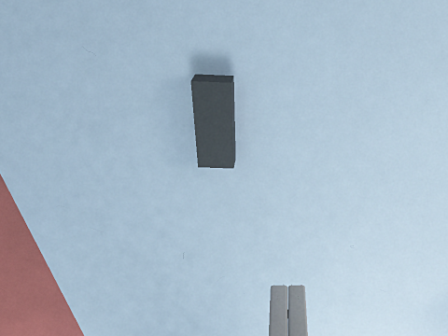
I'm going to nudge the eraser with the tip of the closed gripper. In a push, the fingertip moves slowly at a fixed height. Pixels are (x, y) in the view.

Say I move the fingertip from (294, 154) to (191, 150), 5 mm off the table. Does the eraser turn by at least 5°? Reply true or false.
true
